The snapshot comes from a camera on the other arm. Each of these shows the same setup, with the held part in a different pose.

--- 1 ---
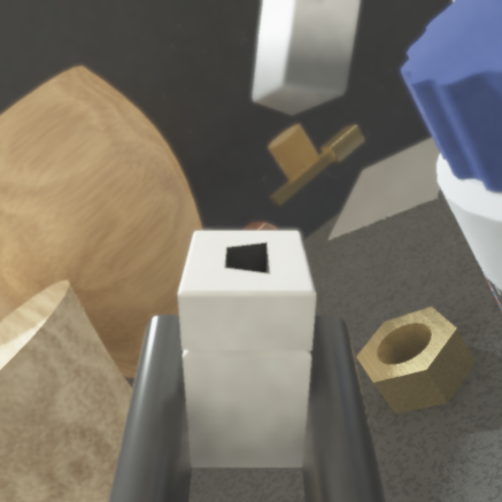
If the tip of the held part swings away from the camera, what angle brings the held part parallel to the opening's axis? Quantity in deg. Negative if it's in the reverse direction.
20
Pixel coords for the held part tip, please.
[291, 100]
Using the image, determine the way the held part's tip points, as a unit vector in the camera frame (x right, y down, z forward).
[-0.13, 0.97, 0.20]

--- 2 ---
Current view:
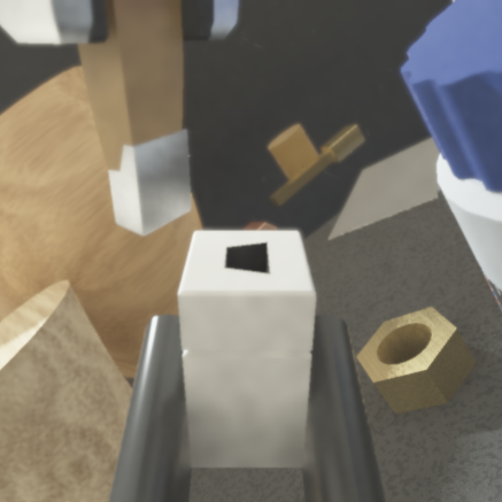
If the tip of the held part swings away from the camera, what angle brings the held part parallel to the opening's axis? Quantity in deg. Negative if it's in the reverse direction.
-2
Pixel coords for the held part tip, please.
[151, 219]
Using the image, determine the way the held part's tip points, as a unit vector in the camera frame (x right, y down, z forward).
[0.00, 0.84, 0.55]

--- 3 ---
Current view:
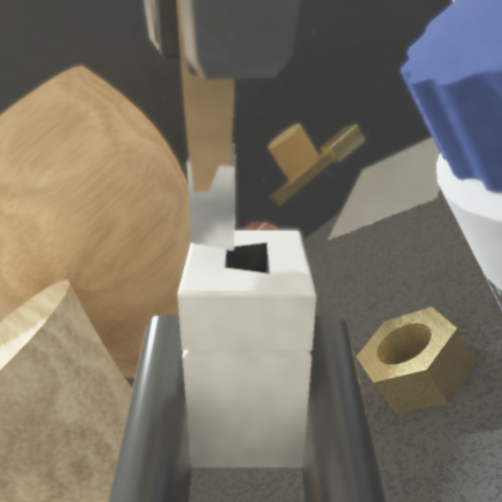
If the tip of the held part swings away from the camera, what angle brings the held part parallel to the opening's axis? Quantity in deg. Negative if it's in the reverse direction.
-3
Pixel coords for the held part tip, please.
[214, 233]
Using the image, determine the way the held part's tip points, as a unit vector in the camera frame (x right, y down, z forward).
[-0.02, 0.82, 0.57]

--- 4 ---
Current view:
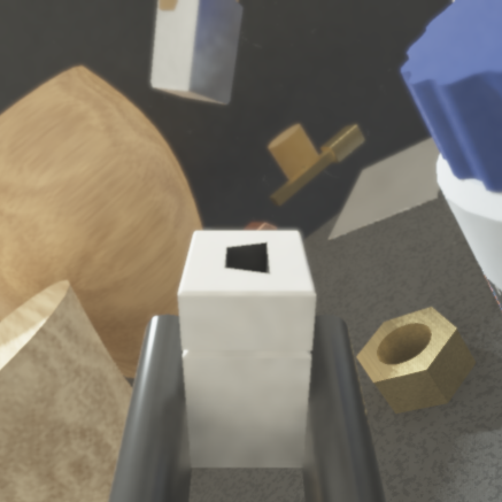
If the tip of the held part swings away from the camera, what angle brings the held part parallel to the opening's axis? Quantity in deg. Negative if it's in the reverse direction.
10
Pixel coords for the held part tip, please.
[188, 95]
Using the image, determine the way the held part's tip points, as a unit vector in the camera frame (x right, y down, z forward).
[-0.16, 0.92, 0.35]

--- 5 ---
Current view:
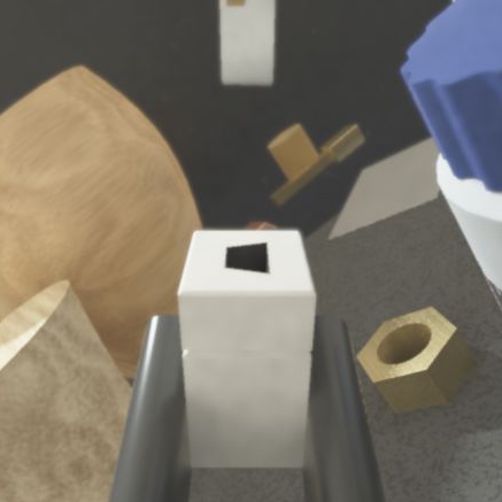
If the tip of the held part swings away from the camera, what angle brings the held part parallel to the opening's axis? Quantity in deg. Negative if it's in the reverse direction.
0
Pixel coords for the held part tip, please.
[246, 81]
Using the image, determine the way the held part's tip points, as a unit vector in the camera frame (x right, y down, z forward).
[0.00, 0.85, 0.52]
